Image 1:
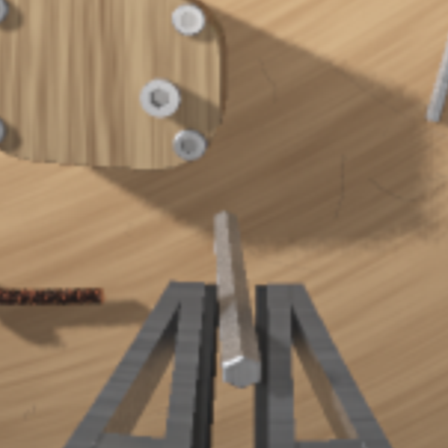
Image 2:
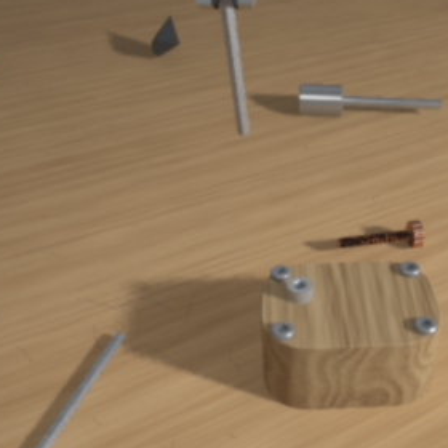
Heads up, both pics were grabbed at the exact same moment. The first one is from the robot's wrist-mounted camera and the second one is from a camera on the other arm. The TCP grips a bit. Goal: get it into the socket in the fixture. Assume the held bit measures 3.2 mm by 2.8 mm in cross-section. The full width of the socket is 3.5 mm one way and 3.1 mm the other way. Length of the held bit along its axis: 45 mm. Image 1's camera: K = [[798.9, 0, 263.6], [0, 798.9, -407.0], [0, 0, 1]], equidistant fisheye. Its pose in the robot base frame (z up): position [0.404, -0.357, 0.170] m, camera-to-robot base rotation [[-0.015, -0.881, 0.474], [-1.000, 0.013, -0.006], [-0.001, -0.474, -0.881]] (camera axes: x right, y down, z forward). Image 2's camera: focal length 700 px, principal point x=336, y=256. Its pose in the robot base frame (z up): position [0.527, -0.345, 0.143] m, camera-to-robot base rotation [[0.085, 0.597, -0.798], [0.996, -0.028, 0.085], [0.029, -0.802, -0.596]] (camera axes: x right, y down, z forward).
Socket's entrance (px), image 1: x=159, y=98

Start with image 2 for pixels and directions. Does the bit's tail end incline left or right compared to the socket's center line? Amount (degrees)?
Left, 4°

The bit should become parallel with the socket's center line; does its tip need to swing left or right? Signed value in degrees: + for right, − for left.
-4
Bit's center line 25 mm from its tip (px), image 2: x=230, y=30
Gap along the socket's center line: 38.5 mm

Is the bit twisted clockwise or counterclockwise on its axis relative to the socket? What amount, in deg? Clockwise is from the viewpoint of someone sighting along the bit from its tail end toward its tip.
Hard to tell from this view: somewhere between 24° clockwise and 16° counterclockwise. A closer look or another angle would help.
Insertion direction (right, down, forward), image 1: [0.00, 0.47, 0.88]
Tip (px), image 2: x=243, y=133
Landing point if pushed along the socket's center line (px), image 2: x=250, y=260
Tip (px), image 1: x=225, y=221
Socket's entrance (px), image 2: x=299, y=284
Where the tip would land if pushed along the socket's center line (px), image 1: x=236, y=160
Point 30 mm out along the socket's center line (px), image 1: x=131, y=126
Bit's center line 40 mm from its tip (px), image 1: x=239, y=348
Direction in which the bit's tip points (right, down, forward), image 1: [-0.07, 0.47, 0.88]

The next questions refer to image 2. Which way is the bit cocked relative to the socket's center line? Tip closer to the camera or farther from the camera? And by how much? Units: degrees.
0°

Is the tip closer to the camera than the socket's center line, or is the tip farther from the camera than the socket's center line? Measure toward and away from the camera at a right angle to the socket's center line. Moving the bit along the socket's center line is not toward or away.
Farther
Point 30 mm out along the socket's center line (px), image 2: x=299, y=186
